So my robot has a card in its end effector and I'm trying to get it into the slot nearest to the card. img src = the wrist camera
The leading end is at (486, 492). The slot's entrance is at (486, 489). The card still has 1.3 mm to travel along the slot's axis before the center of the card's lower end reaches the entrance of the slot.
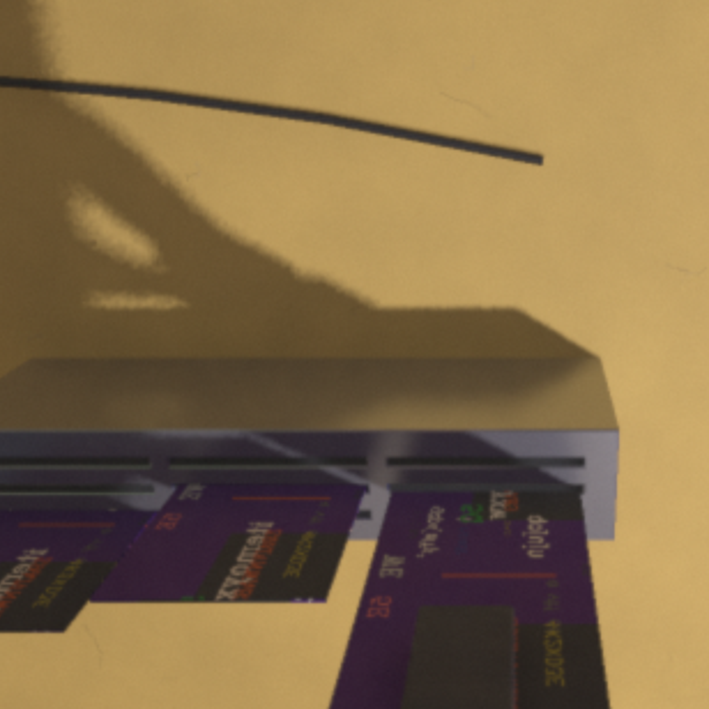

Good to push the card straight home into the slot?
Yes. It's lined up and straight, so slide it straight in.
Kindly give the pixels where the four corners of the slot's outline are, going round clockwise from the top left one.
(388, 485), (583, 485), (583, 493), (389, 493)
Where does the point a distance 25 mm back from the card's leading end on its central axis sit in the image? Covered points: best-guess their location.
(482, 541)
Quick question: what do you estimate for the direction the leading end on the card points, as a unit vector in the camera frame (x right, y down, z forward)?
[0.00, -0.35, 0.94]
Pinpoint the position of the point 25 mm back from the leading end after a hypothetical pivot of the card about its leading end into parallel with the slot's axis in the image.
(482, 541)
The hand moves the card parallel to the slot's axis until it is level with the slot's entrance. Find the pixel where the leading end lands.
(486, 490)
